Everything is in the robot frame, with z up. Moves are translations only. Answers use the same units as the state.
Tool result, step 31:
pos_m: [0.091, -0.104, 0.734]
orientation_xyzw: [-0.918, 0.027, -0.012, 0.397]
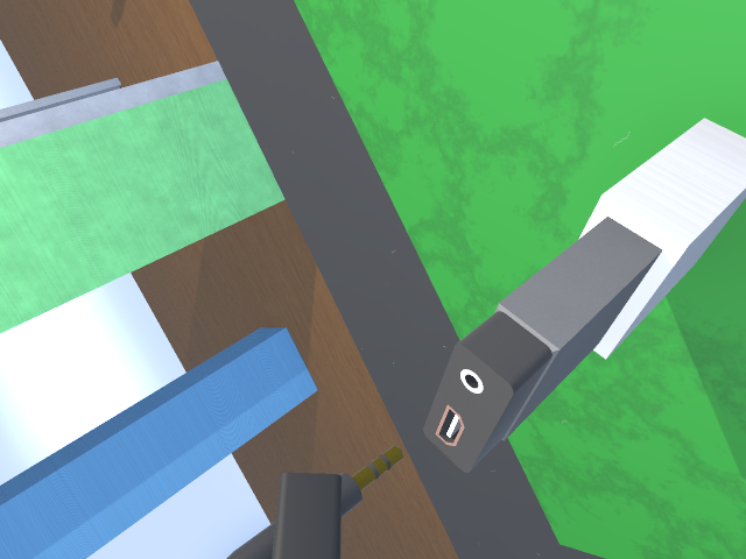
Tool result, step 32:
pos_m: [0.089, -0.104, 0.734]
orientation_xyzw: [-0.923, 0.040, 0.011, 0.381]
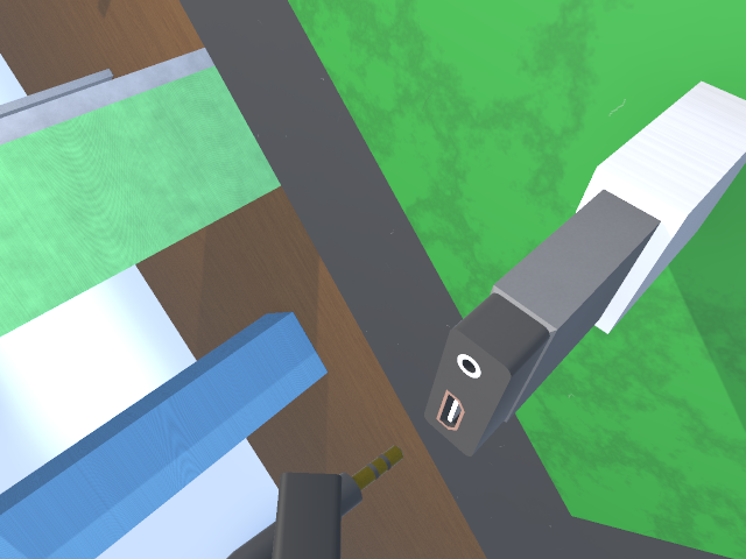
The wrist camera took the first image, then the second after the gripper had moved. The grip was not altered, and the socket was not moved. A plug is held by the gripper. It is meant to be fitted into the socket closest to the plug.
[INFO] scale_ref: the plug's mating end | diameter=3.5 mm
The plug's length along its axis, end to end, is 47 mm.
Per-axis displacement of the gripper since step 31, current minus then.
[-0.002, 0.000, 0.000]
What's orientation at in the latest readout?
[-0.923, 0.040, 0.011, 0.381]
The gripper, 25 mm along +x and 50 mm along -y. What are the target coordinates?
[0.114, -0.154, 0.734]
